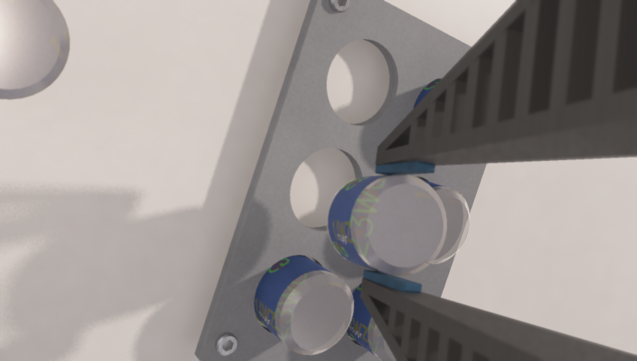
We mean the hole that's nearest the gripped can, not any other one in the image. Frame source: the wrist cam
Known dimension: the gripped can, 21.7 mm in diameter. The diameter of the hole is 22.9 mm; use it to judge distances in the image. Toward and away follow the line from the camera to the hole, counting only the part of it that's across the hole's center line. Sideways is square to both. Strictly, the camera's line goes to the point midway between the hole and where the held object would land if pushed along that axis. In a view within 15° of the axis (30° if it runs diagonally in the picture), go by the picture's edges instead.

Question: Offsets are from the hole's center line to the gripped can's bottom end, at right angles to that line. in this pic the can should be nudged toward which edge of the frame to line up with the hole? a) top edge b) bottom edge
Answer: a

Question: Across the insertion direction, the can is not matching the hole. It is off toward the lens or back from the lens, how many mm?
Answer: Back from the lens, 1.8 mm.

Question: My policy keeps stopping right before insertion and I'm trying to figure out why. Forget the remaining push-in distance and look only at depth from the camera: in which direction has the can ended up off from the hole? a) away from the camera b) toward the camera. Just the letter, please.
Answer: a

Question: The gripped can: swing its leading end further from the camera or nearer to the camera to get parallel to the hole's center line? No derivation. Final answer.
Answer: nearer

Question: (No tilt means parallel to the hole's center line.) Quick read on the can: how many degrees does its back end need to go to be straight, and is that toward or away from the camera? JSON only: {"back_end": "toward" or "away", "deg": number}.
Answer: {"back_end": "away", "deg": 17}
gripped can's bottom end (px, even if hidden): (365, 220)
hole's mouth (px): (327, 190)
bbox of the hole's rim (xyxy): [290, 148, 363, 231]
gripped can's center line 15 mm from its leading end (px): (389, 223)
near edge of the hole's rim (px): (294, 175)
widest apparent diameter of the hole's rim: 85 px
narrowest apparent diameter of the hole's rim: 70 px
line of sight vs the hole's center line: 34°
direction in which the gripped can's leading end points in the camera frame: [-0.30, 0.02, 0.95]
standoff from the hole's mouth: 17.9 mm
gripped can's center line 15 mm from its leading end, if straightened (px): (402, 237)
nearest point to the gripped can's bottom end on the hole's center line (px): (365, 205)
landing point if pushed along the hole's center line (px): (328, 203)
